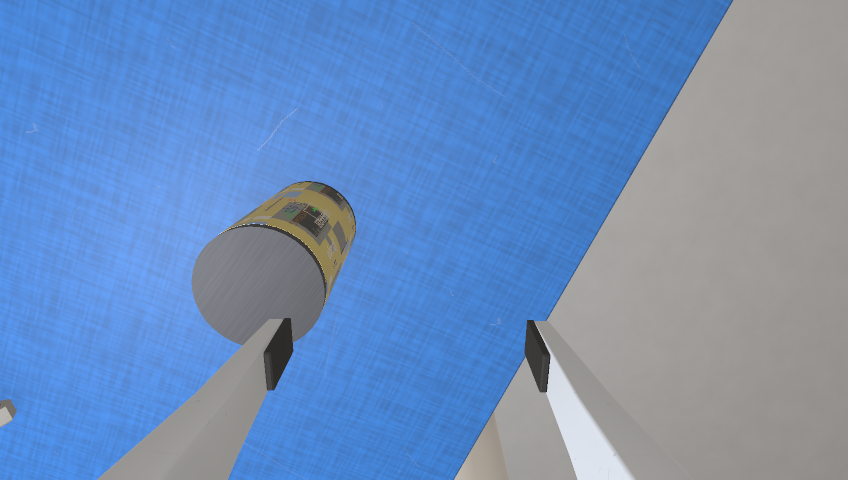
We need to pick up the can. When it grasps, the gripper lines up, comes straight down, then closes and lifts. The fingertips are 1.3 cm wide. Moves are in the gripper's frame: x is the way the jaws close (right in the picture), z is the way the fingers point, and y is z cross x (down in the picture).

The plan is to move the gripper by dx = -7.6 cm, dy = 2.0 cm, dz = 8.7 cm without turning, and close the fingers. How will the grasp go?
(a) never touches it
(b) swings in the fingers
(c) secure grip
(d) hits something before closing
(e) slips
c

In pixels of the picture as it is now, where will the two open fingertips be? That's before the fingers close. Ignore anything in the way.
(191, 287) and (343, 288)

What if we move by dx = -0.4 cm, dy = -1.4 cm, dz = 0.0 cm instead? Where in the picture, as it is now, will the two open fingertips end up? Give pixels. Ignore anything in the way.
(275, 296) and (515, 298)

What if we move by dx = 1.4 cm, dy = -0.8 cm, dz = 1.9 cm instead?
(342, 290) and (554, 292)

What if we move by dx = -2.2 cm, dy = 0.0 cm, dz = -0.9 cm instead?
(216, 347) and (462, 349)

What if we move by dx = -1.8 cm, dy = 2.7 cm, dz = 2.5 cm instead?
(269, 365) and (464, 367)
